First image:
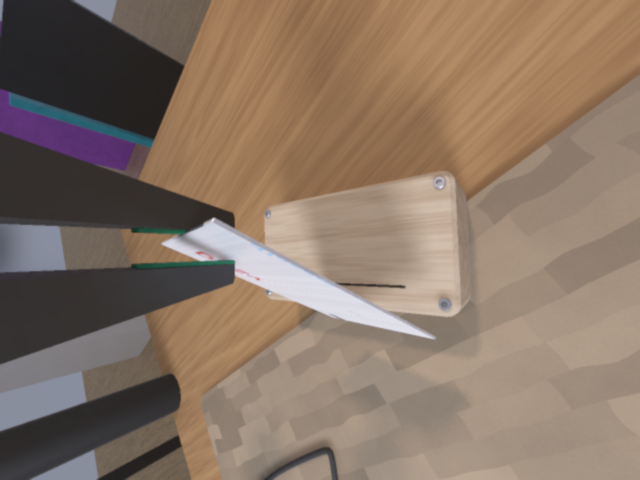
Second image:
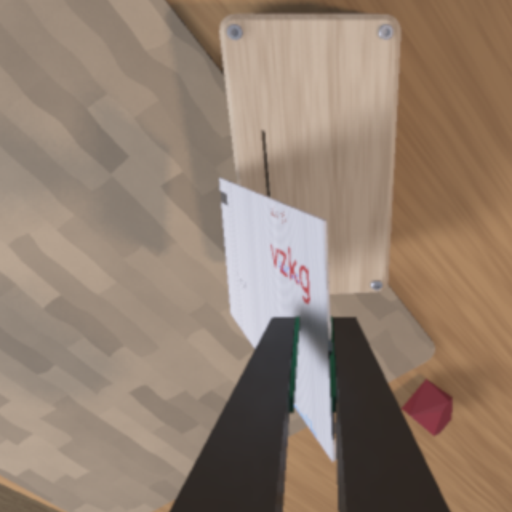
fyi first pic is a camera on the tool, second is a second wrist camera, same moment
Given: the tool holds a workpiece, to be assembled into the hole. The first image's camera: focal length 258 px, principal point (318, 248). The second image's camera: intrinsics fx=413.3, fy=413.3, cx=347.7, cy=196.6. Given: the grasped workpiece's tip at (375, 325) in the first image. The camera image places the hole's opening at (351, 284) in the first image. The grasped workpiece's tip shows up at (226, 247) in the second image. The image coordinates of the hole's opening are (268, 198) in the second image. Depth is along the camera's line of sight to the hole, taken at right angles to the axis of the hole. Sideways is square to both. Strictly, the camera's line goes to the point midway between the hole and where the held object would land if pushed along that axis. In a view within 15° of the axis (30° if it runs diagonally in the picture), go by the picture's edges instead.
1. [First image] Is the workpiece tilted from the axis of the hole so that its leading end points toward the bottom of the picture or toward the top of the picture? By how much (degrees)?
Down, 28.7°
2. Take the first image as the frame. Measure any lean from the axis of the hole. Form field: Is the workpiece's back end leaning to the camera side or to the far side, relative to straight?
The back end leans 4.1° to the far side.
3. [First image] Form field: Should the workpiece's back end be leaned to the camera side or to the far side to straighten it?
The back end should be leaned 4.1° to the camera side.
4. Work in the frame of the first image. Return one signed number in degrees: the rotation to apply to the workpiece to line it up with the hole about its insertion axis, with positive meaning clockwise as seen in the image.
-2.6
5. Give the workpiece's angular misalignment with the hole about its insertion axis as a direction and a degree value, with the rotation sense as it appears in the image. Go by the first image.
clockwise 2.6 deg
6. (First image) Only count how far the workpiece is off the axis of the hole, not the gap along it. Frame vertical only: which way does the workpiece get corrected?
Toward the top
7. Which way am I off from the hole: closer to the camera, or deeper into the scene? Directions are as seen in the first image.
Closer to the camera.
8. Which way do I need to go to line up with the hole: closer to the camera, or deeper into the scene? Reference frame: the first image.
Deeper into the scene.
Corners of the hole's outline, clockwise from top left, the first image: (310, 281), (403, 285), (403, 288), (311, 284)
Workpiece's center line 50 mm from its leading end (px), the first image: (287, 284)
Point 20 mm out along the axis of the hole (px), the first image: (329, 288)
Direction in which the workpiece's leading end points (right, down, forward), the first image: [0.71, 0.44, 0.55]
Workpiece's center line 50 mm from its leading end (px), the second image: (270, 290)
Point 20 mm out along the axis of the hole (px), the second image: (263, 222)
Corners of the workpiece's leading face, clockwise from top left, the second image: (219, 181), (222, 181), (232, 309), (230, 310)
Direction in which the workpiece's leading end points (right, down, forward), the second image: [-0.50, -0.14, 0.85]
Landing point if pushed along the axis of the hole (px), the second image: (230, 236)
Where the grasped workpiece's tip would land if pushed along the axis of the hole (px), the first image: (383, 321)
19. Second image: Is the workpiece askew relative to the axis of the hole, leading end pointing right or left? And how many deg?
Left, 19.1°
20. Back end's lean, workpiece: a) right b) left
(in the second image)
a
